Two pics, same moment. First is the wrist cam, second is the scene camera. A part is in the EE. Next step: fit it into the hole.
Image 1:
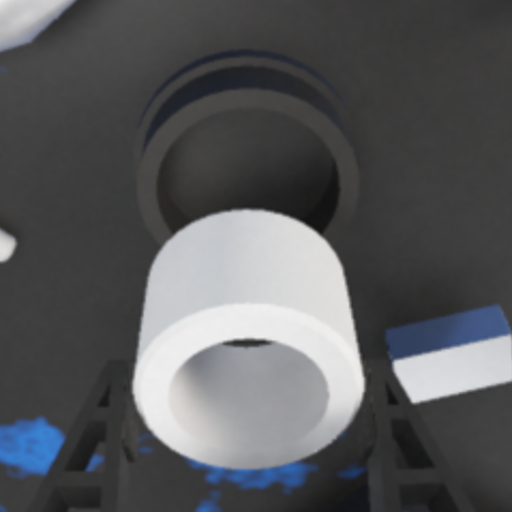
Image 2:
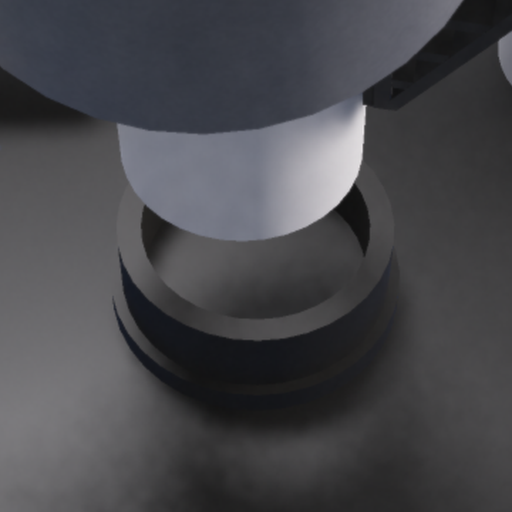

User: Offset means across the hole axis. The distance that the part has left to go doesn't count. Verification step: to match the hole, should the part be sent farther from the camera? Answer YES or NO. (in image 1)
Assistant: NO
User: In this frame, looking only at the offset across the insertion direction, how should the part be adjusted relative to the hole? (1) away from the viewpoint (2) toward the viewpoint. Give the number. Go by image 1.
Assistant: 2
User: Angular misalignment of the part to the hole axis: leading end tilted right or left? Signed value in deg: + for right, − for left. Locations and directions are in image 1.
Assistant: 1
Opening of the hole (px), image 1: (248, 192)
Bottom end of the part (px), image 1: (246, 295)
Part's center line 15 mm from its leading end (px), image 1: (247, 348)
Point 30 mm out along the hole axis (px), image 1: (253, 274)
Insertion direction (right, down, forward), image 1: [-0.01, -0.69, 0.73]
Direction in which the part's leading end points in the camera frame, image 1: [0.00, -0.69, 0.73]
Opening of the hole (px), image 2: (256, 224)
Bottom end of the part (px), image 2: (242, 144)
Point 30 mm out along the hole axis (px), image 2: (256, 103)
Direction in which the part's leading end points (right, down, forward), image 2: [-0.03, 0.51, 0.86]
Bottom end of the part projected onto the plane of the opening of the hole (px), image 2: (242, 253)
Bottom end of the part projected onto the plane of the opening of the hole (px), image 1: (243, 217)
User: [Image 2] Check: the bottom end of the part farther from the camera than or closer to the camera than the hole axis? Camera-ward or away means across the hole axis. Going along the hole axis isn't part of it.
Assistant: Closer
